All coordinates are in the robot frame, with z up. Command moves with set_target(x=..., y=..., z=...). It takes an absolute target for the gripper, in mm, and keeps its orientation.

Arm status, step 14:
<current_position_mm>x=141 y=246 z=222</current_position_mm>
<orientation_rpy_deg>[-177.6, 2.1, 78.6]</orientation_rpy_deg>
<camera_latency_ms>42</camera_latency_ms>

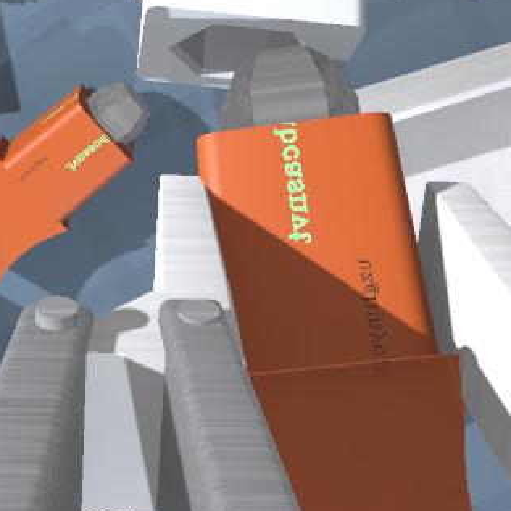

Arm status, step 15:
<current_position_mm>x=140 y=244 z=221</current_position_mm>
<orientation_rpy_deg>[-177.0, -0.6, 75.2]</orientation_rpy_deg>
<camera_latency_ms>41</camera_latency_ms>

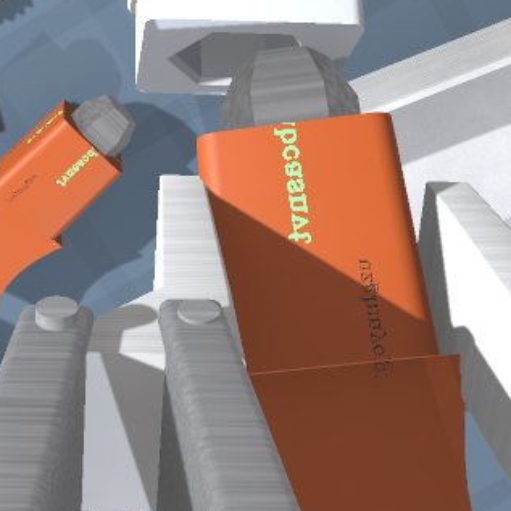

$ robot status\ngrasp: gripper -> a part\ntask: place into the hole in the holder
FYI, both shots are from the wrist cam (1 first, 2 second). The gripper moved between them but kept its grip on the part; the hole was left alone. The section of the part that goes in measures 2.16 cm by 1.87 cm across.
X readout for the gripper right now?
140
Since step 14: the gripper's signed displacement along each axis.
x=-1 y=-2 z=-1
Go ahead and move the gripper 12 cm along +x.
set_target(x=260, y=244, z=221)
